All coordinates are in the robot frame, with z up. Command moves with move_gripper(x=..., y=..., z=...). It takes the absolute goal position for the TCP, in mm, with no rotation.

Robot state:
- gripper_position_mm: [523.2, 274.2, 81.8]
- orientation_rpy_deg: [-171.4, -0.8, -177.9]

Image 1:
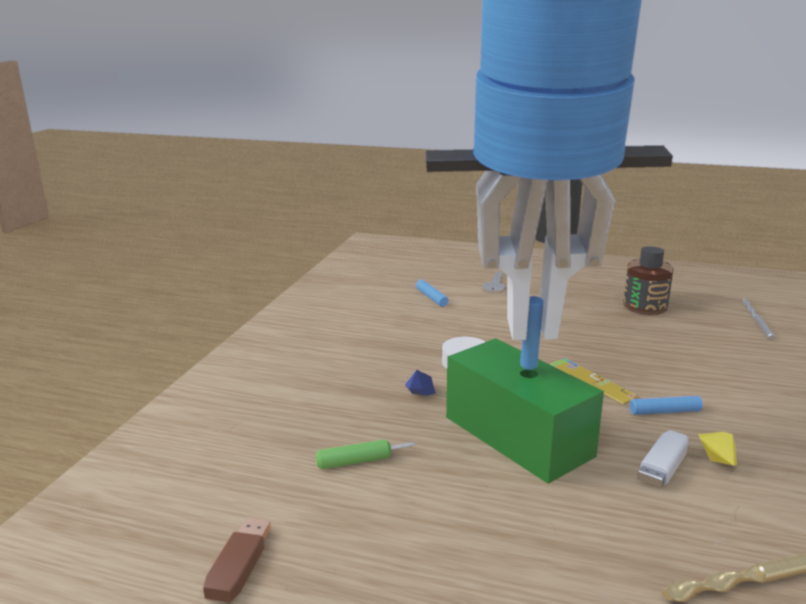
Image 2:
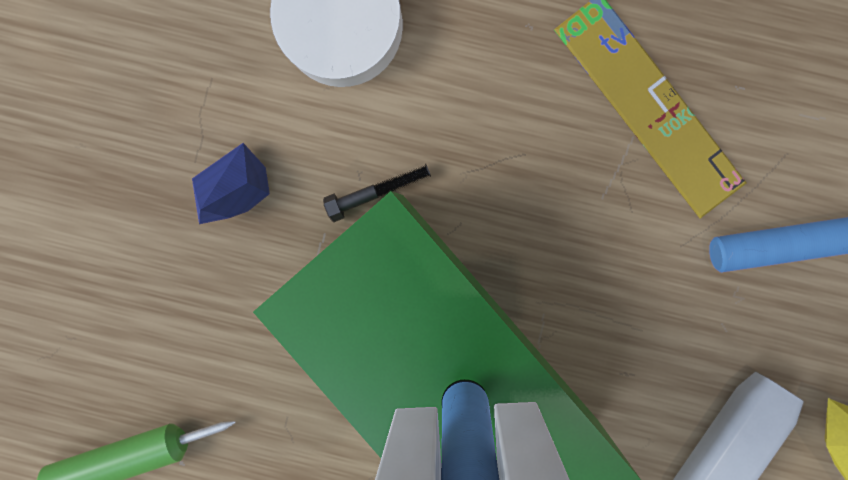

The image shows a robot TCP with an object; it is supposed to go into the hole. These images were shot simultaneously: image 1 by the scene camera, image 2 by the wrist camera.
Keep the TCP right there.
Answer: move_gripper(x=523.2, y=274.2, z=81.8)
